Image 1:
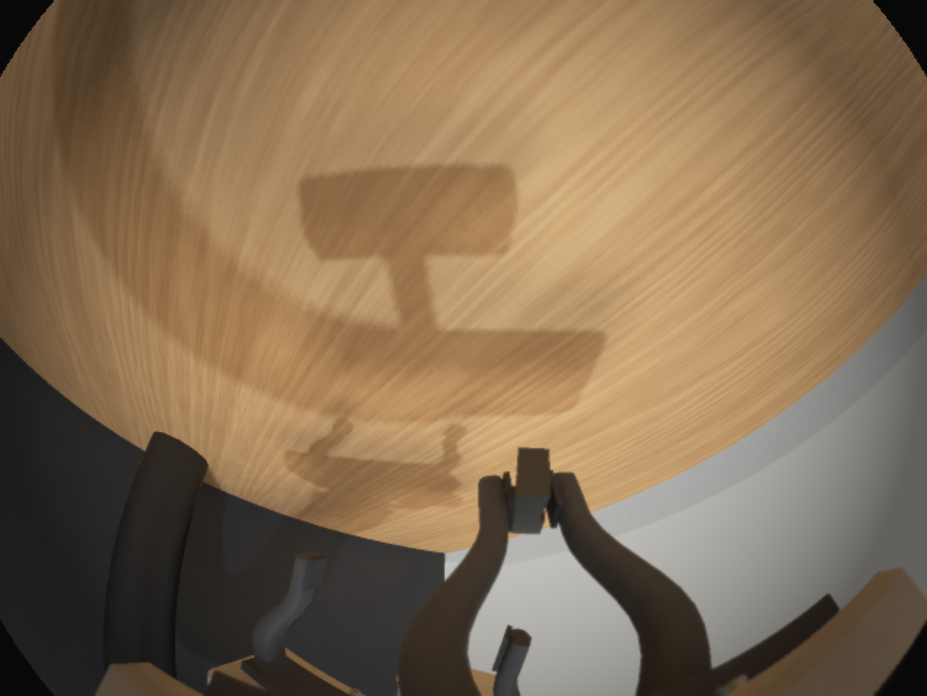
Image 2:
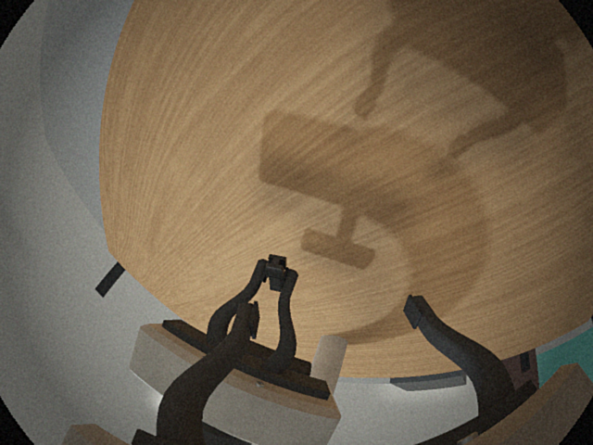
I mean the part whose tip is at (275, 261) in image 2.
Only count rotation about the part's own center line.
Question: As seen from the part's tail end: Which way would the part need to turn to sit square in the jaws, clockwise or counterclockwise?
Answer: Counterclockwise

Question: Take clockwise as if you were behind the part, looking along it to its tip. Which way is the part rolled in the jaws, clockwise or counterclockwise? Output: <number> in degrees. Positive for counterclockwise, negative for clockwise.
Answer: -9
